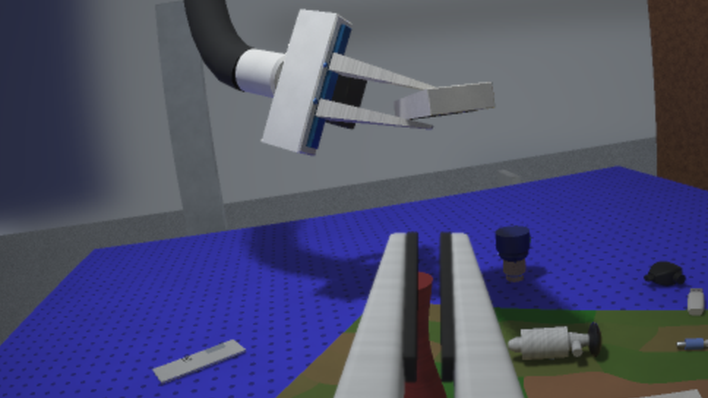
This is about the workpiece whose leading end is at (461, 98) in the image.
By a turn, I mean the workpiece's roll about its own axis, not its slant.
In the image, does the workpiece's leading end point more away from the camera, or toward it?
toward
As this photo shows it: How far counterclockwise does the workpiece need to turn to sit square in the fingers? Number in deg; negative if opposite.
-22.8
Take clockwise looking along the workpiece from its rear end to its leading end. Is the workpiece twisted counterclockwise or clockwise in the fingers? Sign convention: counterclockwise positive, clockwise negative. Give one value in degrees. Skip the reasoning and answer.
-22.8
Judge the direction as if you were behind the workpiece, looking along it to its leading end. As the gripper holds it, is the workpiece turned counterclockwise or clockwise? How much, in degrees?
22.8° clockwise
